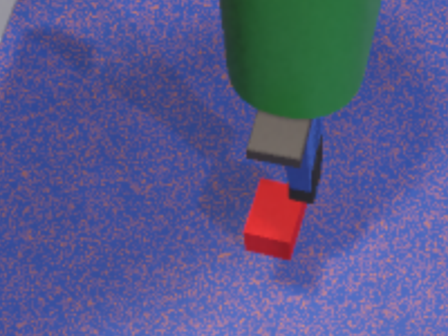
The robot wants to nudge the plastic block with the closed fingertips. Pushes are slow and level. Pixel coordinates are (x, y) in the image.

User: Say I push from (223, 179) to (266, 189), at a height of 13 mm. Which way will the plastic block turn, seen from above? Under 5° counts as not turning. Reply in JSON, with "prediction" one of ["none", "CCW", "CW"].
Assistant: {"prediction": "CW"}
